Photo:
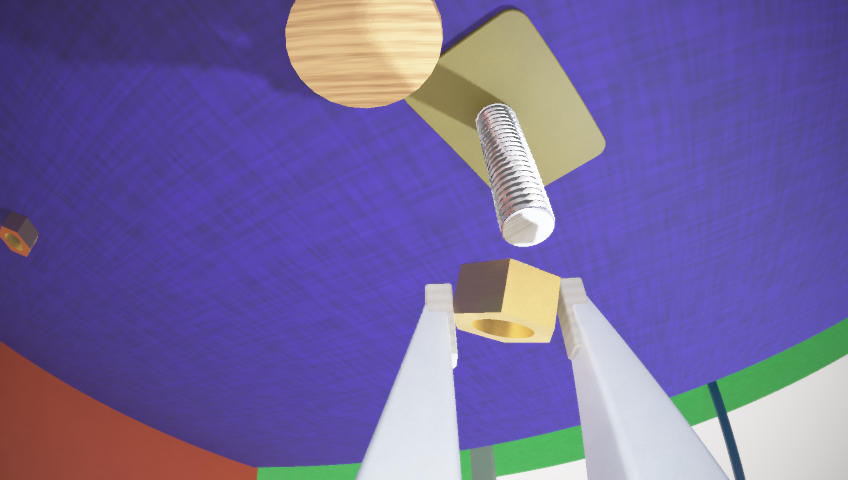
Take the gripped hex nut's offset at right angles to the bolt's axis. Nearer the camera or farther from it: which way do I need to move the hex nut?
Nearer the camera.

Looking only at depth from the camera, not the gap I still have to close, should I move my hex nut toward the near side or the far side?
Toward the near side.

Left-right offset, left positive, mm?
7.9 mm

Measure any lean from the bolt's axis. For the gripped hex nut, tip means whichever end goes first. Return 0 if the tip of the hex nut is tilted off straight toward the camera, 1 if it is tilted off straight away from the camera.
0

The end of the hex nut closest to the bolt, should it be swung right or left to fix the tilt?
It should be swung left.
